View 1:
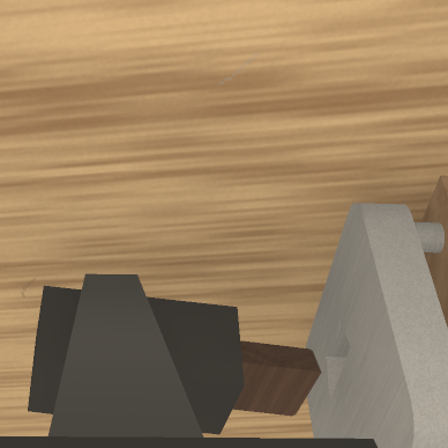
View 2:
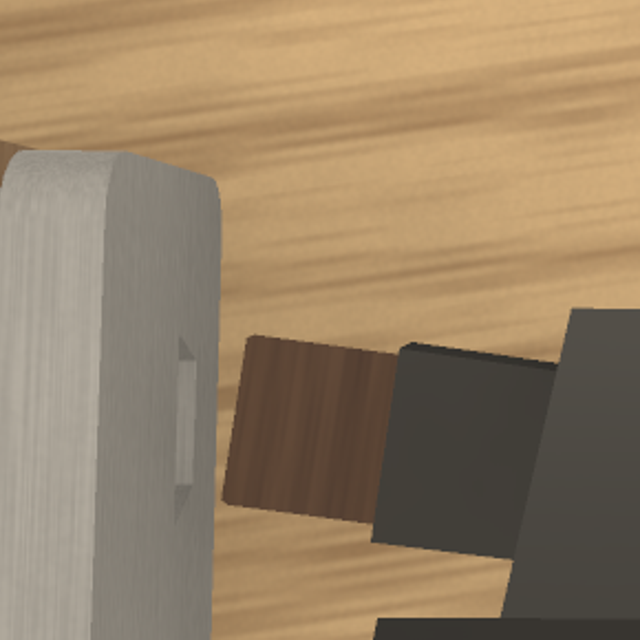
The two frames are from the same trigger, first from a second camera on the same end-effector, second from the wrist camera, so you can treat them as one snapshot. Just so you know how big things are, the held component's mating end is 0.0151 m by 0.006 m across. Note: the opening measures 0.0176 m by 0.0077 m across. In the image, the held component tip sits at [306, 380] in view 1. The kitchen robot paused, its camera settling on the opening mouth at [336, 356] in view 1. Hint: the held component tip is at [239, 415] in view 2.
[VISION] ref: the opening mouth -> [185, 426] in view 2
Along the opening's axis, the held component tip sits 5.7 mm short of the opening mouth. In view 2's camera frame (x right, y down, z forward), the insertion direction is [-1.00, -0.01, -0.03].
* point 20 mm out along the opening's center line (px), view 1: [224, 352]
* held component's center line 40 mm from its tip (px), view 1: [82, 353]
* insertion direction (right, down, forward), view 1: [1.00, 0.03, -0.03]
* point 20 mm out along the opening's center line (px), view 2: [401, 427]
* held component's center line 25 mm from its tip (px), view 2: [512, 452]
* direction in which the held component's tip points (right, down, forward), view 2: [-0.99, -0.14, -0.02]
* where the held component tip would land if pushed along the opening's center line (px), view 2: [176, 415]
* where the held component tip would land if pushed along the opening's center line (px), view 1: [338, 381]
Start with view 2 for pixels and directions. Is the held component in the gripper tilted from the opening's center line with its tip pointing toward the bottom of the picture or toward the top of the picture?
up
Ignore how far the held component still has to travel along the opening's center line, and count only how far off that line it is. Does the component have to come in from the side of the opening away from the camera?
No
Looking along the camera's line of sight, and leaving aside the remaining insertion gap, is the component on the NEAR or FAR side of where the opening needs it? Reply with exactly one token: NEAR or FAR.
NEAR
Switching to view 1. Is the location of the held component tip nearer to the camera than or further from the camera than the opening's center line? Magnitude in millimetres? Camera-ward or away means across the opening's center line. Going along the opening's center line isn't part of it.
nearer, 1 mm
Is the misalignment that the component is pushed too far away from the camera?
No
